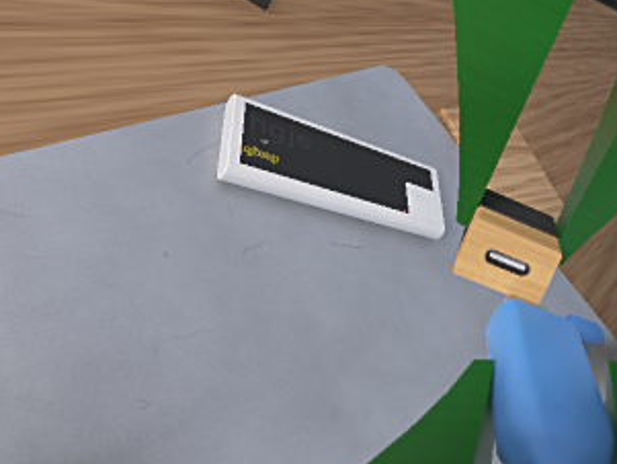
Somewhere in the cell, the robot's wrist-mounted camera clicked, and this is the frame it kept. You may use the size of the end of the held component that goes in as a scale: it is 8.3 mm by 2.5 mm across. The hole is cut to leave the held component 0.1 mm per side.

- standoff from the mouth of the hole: 9 mm
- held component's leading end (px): [527, 306]
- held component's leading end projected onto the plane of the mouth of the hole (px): [526, 285]

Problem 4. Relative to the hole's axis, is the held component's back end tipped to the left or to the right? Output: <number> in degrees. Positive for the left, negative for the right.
-5

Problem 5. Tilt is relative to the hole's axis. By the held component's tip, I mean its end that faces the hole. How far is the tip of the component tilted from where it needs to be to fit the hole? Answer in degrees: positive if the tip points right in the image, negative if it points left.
-5°

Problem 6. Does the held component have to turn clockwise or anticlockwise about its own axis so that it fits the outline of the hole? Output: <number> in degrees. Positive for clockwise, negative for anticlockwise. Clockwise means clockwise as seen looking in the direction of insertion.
-3
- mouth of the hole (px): [507, 263]

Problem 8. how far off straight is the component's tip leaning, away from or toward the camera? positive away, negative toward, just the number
-5°
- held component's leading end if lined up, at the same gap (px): [506, 282]

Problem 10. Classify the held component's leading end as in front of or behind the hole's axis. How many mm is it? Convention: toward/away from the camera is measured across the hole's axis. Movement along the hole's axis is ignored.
4 mm behind

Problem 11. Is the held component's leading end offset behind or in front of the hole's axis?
behind

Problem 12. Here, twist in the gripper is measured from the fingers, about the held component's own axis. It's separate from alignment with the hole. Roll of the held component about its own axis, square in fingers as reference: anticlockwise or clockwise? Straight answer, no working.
clockwise
